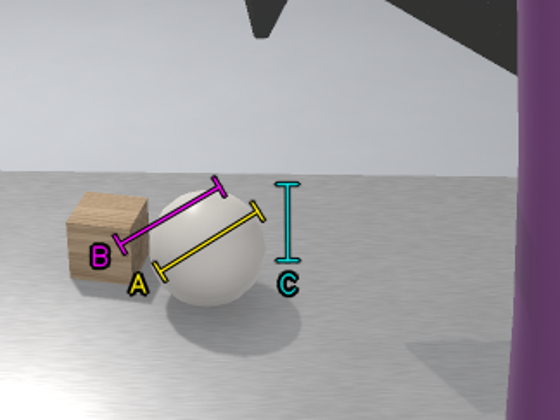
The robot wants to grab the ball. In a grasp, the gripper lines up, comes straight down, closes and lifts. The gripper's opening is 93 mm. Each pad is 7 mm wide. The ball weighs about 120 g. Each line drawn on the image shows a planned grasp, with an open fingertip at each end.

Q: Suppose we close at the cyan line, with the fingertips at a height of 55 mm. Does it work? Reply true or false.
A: false
